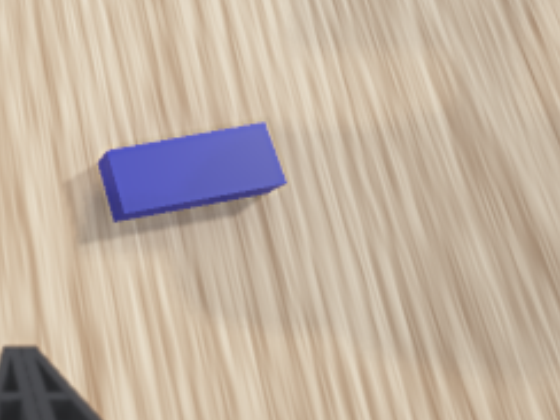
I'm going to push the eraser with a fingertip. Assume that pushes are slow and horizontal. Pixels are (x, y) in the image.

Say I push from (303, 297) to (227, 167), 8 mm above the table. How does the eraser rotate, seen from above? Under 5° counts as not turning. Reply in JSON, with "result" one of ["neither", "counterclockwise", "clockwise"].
{"result": "counterclockwise"}
